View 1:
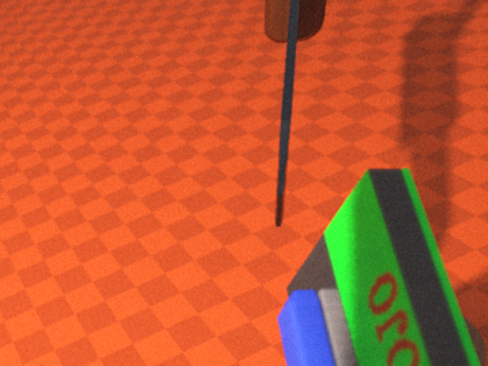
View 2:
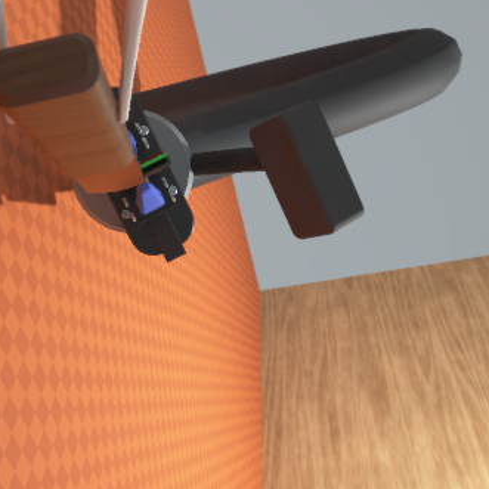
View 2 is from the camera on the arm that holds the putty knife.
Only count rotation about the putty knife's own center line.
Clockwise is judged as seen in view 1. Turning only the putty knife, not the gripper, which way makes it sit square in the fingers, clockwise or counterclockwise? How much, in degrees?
Counterclockwise, 8.7°
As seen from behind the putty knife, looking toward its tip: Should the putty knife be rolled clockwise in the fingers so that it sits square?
Yes
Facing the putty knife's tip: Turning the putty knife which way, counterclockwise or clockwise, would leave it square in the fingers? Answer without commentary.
Counterclockwise
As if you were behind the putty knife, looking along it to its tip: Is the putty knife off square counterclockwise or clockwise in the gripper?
Counterclockwise
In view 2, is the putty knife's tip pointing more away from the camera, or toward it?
Away
